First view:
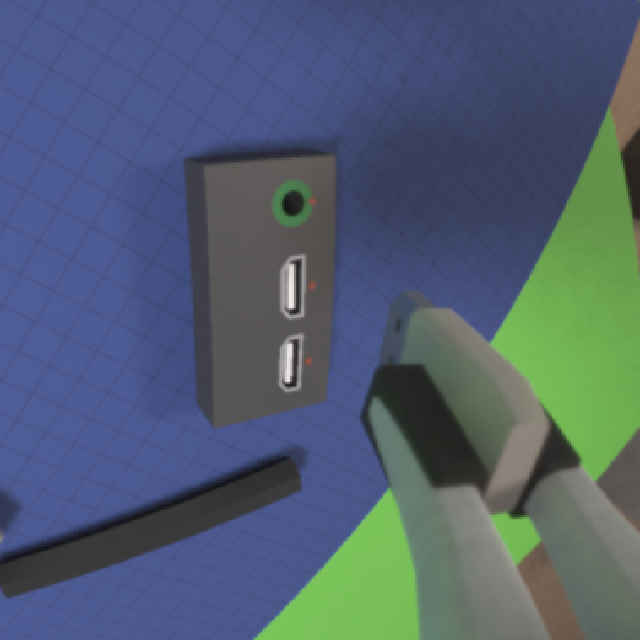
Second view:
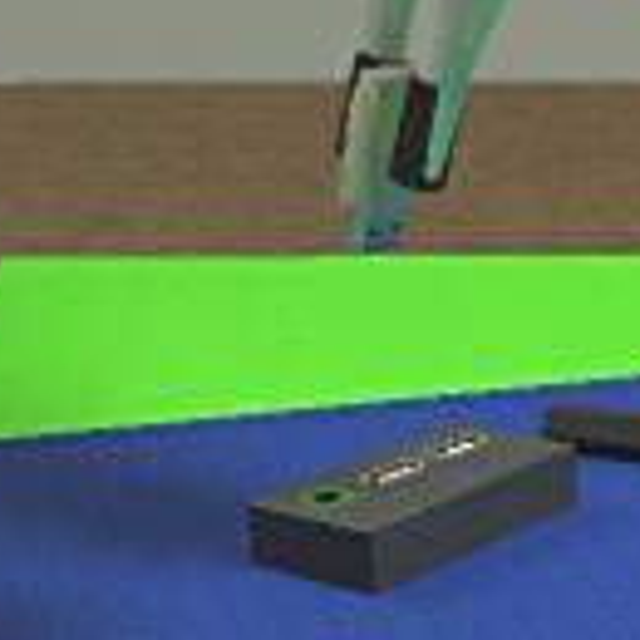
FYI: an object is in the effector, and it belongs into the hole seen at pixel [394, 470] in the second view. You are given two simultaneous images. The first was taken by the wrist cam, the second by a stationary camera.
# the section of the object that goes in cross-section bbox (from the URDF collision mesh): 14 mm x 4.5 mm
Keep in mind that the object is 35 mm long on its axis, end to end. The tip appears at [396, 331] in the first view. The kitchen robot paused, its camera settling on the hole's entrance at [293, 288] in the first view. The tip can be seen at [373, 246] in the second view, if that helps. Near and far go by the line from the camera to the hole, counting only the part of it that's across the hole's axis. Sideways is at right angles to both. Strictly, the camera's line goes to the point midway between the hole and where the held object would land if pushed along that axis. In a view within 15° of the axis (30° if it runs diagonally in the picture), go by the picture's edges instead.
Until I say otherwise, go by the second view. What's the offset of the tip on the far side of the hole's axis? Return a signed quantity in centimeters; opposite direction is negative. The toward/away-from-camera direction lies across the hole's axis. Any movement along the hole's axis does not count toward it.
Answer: -1.47
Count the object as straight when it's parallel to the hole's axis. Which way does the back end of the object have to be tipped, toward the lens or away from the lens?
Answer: Away from the lens
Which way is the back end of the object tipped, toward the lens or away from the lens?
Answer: Toward the lens
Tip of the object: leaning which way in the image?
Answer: Left
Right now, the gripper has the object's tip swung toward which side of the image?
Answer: Left
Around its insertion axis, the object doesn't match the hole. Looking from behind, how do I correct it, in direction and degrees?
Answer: Counter-clockwise by 4.7°
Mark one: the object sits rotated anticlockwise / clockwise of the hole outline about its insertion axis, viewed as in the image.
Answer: clockwise
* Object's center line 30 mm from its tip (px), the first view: [493, 446]
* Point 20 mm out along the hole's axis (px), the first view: [337, 318]
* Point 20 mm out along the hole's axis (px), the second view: [387, 378]
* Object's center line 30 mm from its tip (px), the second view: [393, 96]
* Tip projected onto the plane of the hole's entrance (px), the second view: [391, 492]
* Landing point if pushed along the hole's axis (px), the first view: [258, 247]
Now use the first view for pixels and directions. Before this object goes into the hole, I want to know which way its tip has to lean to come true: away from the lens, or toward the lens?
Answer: Toward the lens
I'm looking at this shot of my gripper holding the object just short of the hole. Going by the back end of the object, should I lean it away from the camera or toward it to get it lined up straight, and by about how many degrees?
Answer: Away from the camera, 9.8°
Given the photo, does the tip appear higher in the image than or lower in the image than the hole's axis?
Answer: Higher
